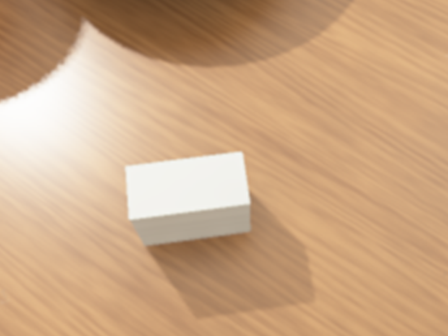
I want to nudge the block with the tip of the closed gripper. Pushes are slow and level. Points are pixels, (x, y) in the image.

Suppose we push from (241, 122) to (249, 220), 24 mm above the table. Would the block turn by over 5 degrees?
Yes
